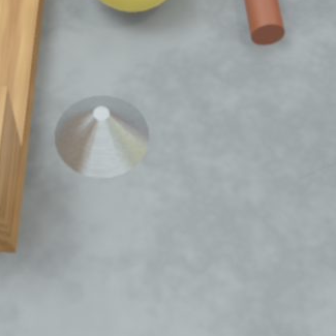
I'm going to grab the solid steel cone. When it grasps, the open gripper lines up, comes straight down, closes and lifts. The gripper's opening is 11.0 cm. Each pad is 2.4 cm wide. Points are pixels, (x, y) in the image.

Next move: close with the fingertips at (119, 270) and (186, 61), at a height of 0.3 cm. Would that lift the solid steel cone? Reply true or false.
false
